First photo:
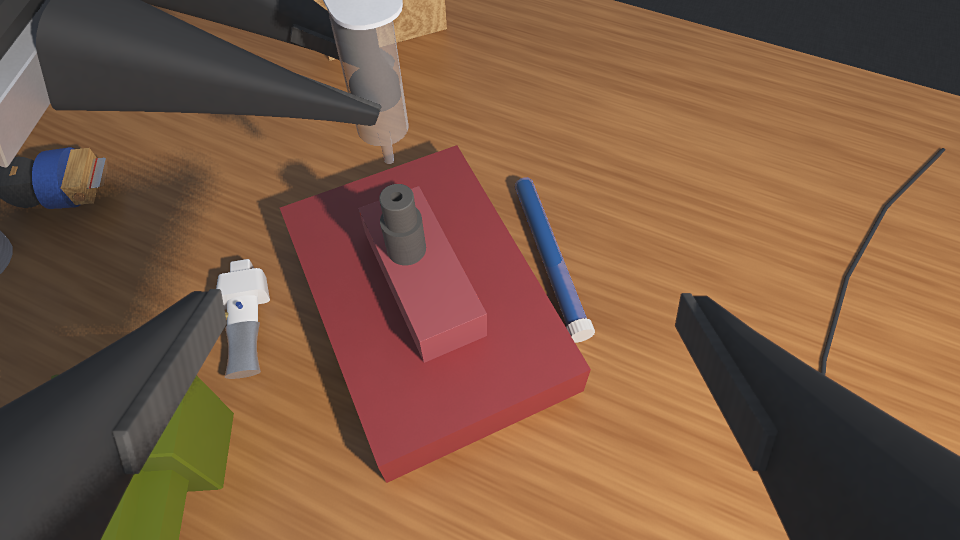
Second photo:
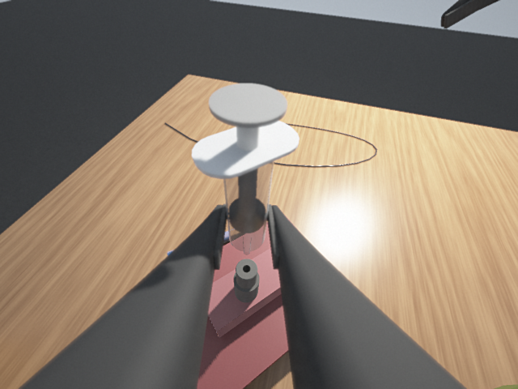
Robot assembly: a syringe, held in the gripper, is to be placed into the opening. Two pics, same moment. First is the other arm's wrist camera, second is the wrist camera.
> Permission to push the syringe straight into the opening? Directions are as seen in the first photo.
Yes. It's lined up and straight, so guide it straight in.
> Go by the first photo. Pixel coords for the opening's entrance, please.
[396, 196]
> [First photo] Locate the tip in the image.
[389, 160]
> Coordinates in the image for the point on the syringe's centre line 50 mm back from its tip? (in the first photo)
[369, 58]
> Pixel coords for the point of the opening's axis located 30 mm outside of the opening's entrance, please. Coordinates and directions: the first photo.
[386, 148]
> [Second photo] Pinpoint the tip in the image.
[246, 252]
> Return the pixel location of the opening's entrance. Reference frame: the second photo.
[246, 268]
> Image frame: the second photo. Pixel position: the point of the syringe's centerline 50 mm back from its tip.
[247, 196]
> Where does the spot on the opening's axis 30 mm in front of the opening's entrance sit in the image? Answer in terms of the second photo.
[246, 246]
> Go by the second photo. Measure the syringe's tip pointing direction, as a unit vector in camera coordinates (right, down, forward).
[-0.04, 0.65, 0.75]
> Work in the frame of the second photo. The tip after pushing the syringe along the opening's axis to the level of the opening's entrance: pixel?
[246, 268]
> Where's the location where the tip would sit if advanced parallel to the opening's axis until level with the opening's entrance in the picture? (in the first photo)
[396, 196]
